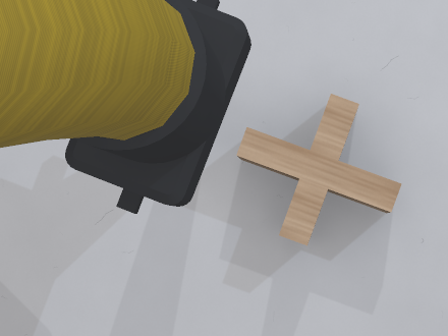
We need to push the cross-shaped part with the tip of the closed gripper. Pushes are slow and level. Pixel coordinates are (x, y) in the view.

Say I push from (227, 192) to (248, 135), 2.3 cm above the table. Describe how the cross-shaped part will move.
It slides, and turns clockwise by about 20° (seen from above).
